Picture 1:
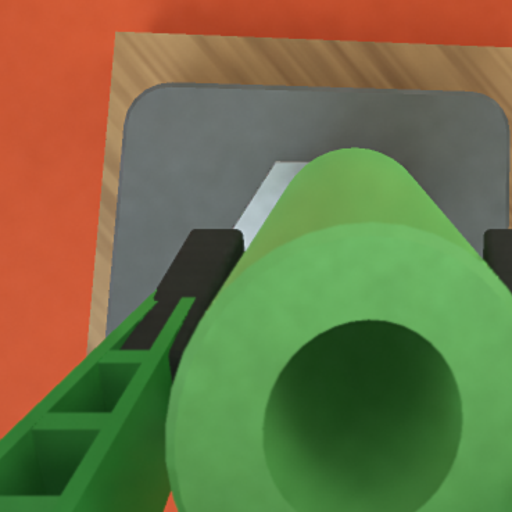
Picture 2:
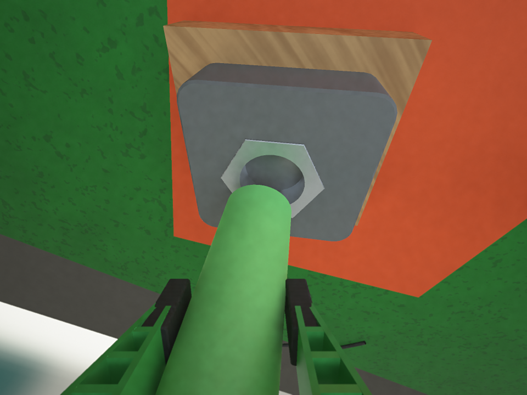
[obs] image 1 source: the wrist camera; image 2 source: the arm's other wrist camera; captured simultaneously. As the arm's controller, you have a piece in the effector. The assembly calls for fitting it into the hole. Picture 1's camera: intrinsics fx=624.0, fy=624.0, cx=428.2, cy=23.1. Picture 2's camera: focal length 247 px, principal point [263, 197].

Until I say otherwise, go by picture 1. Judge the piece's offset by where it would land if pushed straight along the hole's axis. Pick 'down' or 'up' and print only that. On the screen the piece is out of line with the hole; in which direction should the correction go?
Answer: down
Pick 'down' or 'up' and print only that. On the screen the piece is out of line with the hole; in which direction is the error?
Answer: up
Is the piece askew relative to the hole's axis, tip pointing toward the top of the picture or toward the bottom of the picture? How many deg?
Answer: 0 degrees
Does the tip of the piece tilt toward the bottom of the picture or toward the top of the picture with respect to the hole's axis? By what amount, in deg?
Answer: 0 degrees
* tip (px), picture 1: [352, 224]
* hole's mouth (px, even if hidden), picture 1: [328, 264]
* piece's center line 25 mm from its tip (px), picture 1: [353, 247]
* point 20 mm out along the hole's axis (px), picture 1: [325, 286]
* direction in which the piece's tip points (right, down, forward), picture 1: [-0.13, 0.12, 0.98]
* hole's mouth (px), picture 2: [271, 183]
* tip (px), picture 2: [258, 210]
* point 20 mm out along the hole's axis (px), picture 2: [267, 206]
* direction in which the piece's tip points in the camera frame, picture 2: [0.13, -0.64, 0.76]
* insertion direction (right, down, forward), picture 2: [0.13, -0.64, 0.76]
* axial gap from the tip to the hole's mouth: 11.0 mm
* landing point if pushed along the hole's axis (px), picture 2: [261, 198]
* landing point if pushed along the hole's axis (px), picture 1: [351, 216]
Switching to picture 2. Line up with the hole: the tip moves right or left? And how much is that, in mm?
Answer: right, 4.2 mm
